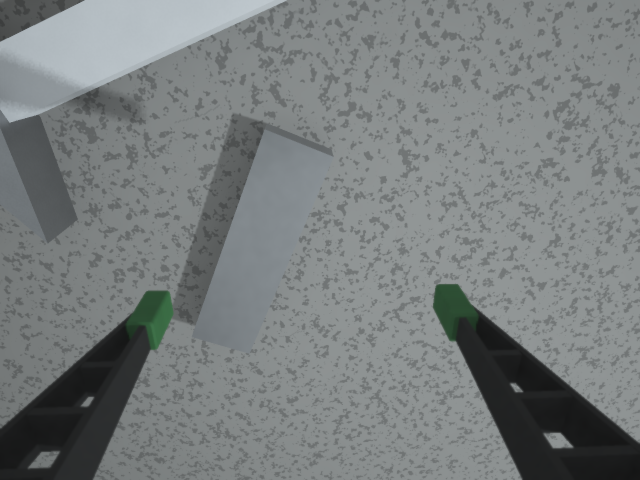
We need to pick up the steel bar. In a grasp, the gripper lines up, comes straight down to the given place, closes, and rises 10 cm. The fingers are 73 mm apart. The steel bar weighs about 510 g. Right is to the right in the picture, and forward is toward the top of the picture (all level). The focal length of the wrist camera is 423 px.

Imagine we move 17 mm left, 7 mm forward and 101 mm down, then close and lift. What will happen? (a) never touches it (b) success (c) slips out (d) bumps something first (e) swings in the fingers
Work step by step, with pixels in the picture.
Open fingertips: (190, 174) and (341, 172)
Their height above the table: 8 mm
Way in: clear.
The fingers overlap it by 7 mm from their tips.
Width at the pads: 37 mm
Once gripped, the pads press on it about 15° from head-on.
Weight: about 510 g
Center of mass: (257, 248), 44 mm horizontally from the middle of where it's gripped
That's more twist than the pads can resist.
Answer: e
